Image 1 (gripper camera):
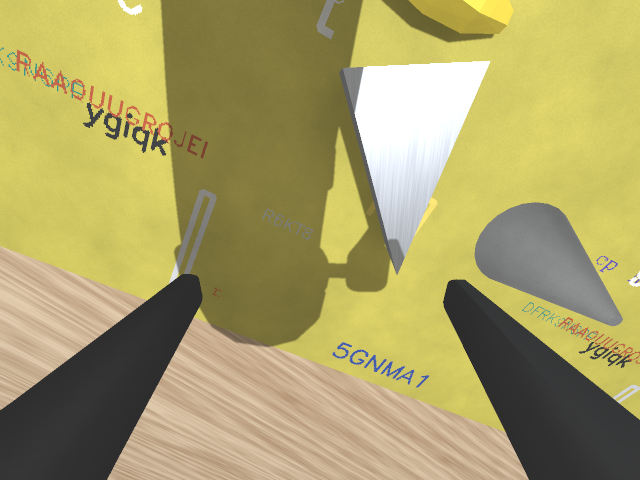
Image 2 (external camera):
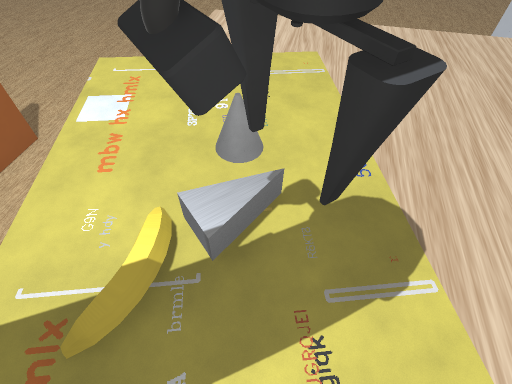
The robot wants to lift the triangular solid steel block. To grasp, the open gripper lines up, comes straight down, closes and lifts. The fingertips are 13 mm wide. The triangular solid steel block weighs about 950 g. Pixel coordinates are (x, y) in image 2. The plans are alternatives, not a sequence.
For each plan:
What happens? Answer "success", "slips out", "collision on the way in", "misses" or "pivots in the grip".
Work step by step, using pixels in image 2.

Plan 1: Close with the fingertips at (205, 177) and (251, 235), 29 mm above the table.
Way in: clear.
The fingers overlap it by 10 mm from their tips.
Width at the pads: 42 mm
Once gripped, the pads press on it about 15° from head-on.
Weight: about 950 g
Center of mass: (226, 210), 0 mm horizontally from the middle of where it's gripped
The pads can hold that.
Answer: success

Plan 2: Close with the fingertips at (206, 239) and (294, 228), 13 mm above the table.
Way in: a finger hits the triangular solid steel block at (203, 228).
Answer: collision on the way in

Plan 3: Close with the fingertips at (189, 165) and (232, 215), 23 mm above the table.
Way in: a finger hits the triangular solid steel block at (235, 203).
Answer: collision on the way in

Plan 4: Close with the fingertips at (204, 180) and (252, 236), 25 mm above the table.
Way in: clear.
The fingers overlap it by 13 mm from their tips.
Width at the pads: 42 mm
Once gripped, the pads press on it about 15° from head-on.
Weight: about 950 g
Center of mass: (226, 210), 0 mm horizontally from the middle of where it's gripped
The pads can hold that.
Answer: success

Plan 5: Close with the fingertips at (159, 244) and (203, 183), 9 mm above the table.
Way in: a finger hits the banana at (156, 238).
Answer: collision on the way in
